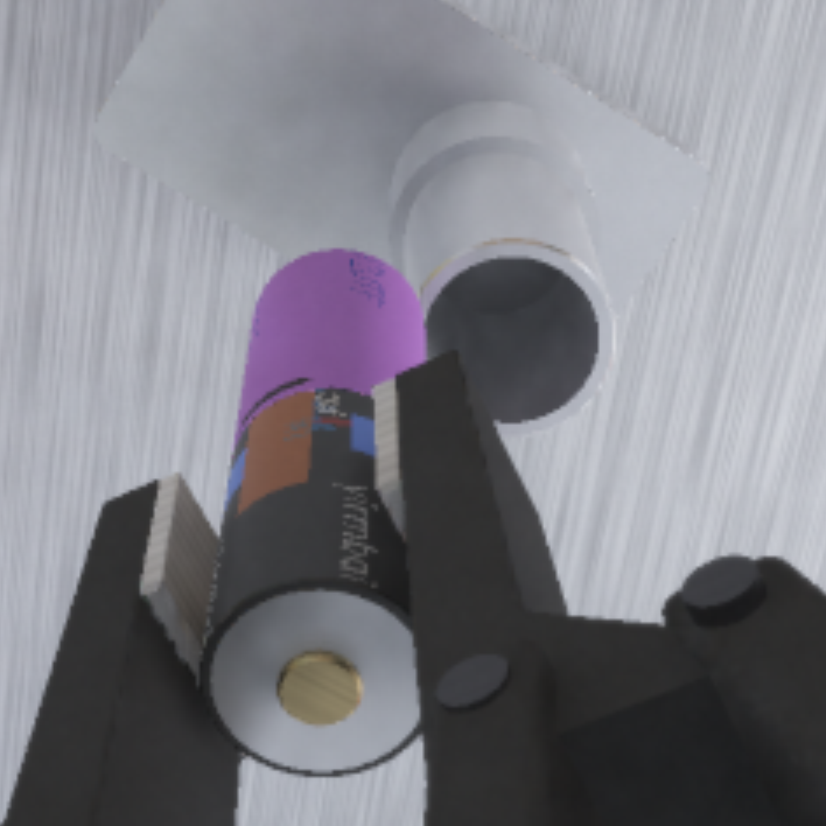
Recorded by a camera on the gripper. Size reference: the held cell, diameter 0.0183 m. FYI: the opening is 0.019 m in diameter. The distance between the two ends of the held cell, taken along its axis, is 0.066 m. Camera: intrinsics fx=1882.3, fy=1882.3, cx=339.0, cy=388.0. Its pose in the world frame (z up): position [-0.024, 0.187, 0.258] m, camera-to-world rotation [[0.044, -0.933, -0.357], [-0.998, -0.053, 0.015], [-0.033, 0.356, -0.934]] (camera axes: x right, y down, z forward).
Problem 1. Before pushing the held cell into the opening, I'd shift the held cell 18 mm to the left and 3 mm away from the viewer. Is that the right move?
Not yet. That move goes the wrong way. Swing the held cell's rear end 5° toward the viewer, pivoting on its leading end. Shift the held cell 18 mm to the right and 3 mm away from the viewer. Then guide it straight in.
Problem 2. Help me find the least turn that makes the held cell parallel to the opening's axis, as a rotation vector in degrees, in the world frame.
[-1, 5, 0]
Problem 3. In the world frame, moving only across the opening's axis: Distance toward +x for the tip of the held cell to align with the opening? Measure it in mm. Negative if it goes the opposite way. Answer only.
-1
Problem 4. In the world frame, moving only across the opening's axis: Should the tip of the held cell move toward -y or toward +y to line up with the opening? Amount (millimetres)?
-y, 19 mm
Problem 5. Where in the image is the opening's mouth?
(510, 341)
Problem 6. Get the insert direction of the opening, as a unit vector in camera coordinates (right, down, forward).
[0.03, -0.36, 0.93]
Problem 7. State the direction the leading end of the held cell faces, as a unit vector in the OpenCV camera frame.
[0.02, -0.44, 0.90]
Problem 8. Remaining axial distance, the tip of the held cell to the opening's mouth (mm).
2 mm
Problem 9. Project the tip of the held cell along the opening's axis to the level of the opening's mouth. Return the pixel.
(339, 321)
